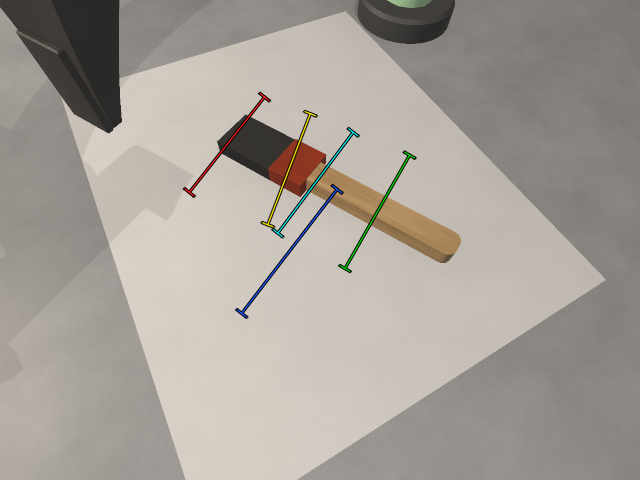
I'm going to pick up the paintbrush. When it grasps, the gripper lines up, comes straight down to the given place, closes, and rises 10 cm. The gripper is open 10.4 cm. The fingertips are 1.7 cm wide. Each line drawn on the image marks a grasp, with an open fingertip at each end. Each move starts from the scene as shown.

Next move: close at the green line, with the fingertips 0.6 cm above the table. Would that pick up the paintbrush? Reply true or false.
true

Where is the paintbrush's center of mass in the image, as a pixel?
[320, 179]

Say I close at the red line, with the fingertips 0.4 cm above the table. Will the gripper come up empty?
No.

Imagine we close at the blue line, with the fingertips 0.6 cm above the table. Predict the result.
A finger hits the paintbrush on the way in.
